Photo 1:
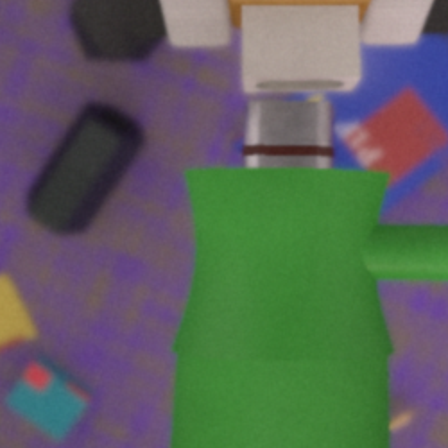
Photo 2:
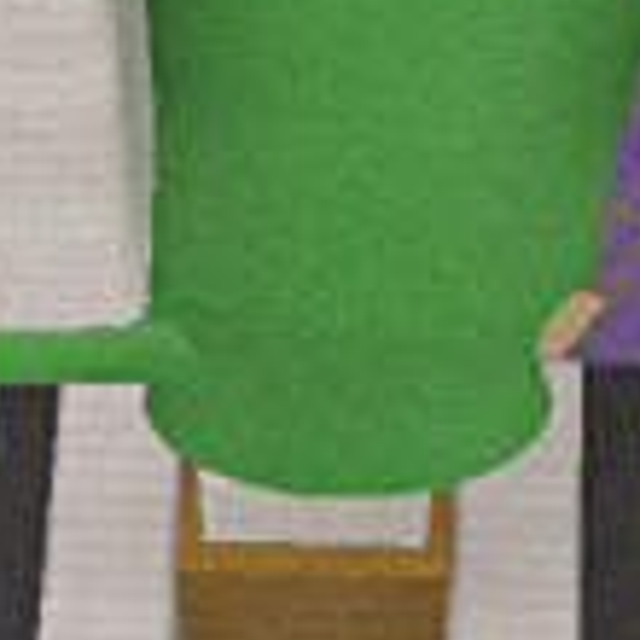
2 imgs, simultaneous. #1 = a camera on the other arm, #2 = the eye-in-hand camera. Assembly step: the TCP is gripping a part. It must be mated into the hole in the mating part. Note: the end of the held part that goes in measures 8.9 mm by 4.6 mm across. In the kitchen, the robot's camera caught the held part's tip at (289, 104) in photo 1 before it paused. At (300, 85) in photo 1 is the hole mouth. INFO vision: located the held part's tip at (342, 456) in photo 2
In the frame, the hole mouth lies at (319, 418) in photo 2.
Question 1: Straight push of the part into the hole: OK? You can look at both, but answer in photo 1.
Not yet. Tilt the part's rear end 2 deg right, pivoting on its tip. Twist it 3 deg clockwise, as seen from its rear end. Move the part 1.1 mm right and 3.4 mm away from the camera. Then push it straight in.
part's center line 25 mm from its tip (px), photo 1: (282, 391)
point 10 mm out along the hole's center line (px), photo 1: (302, 183)
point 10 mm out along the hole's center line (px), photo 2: (320, 327)
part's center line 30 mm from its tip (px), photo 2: (384, 135)
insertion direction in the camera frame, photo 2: [-0.08, 0.56, 0.82]
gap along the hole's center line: 2.5 mm
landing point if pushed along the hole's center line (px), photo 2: (341, 477)
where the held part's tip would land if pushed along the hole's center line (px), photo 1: (289, 78)

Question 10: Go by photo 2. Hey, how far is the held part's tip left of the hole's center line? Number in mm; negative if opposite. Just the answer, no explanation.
-1.2

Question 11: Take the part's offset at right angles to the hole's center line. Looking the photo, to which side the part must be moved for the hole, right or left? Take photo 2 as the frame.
Left
